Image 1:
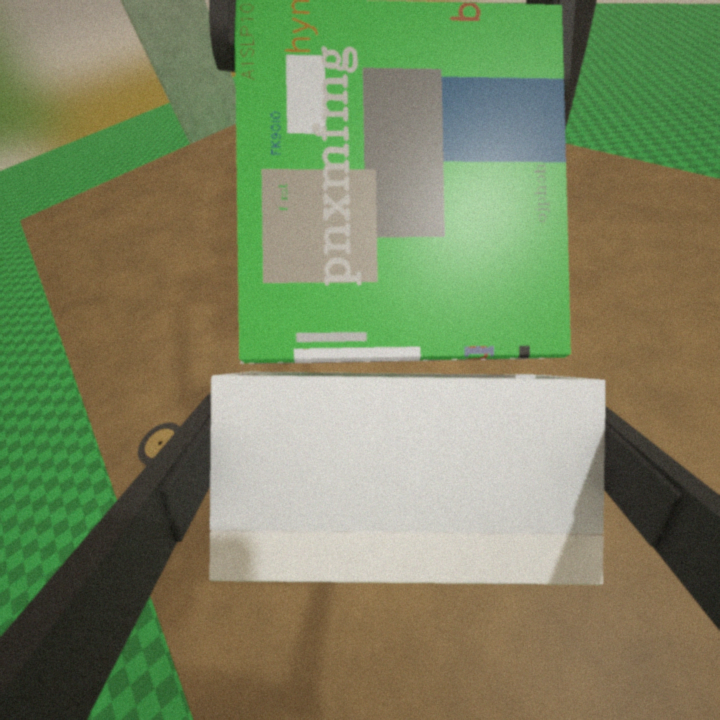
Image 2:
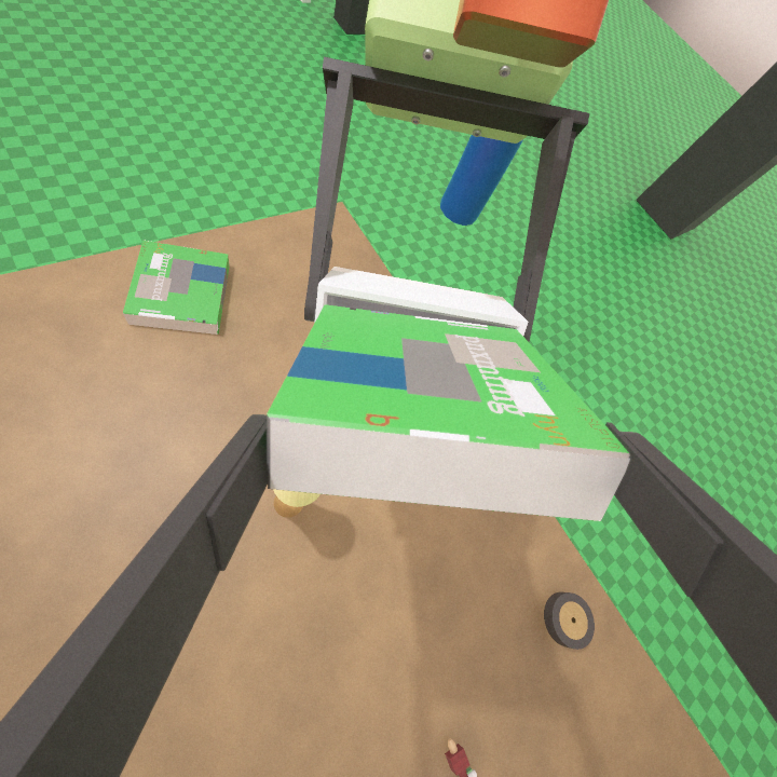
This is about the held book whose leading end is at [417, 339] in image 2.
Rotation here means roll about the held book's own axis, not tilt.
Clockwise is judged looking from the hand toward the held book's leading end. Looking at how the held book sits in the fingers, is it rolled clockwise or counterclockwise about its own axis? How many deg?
clockwise, 6 degrees
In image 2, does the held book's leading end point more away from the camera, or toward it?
away
